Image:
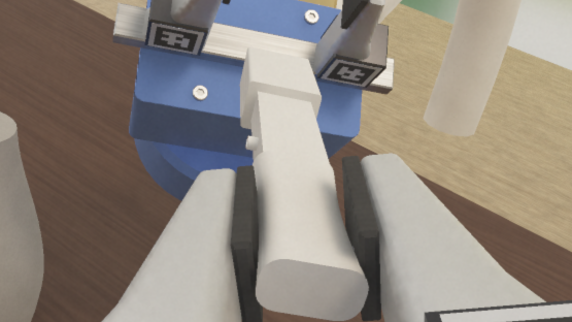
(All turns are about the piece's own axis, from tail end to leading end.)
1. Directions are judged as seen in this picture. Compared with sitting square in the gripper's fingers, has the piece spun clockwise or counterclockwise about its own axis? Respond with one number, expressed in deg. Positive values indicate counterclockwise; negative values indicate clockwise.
-19
